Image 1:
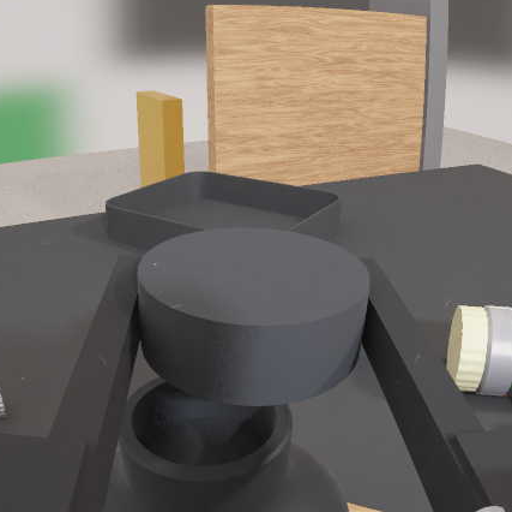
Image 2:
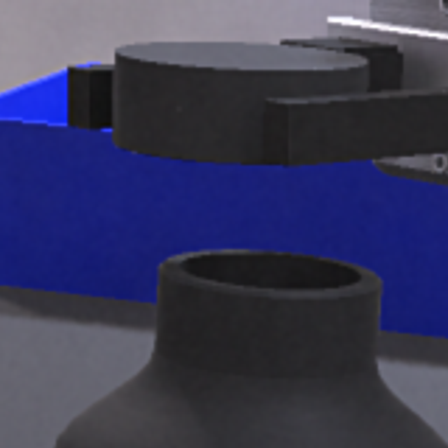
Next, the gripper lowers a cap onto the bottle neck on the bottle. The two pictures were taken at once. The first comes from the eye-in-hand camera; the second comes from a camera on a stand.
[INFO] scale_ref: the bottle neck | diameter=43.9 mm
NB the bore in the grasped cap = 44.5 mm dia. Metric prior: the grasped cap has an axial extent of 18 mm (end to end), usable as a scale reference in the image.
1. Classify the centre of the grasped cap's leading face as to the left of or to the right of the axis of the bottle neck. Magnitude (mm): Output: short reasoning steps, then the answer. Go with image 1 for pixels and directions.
Bottom at [250, 339], bottle neck at [203, 415]
Gap along the axis ≈ 22.4 mm
Pushed straight on, it lands at [249, 415]
Its miss has a component of 45.9 px to the right
Scale that way ≈ 4.06 px/mm
Offset = 45.9 / 4.06 = 11.3 mm
Answer: 11.3 mm right

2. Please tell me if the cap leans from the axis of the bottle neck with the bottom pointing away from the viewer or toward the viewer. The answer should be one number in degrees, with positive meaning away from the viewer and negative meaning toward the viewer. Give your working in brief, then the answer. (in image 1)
Bottom at [250, 339]
10 mm back along its center line: [252, 300]
If it were straight, that would be at [250, 300]
The difference has a component of 0.0 px away from the viewer
At about 2.13 px/mm, that's 0.0 / 2.13 = 0.0 mm
Its top leans asin(0.0 / 10) = 0° that way
Answer: 0

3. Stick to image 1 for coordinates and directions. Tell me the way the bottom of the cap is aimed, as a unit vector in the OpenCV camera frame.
[-0.02, 0.94, 0.33]

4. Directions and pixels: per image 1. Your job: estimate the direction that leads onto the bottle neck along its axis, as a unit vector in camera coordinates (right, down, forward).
[0.02, 0.94, 0.33]

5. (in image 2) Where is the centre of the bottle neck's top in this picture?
[270, 270]

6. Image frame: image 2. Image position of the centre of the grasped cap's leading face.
[239, 147]

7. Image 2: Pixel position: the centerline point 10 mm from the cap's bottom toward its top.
[240, 96]

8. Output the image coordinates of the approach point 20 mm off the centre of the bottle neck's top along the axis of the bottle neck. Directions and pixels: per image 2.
[277, 169]

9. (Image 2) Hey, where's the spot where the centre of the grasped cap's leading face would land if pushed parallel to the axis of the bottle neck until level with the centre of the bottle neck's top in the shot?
[232, 260]

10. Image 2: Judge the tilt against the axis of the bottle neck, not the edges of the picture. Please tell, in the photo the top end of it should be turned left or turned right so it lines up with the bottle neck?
right

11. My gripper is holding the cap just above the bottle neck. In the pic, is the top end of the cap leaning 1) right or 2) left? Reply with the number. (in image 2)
2
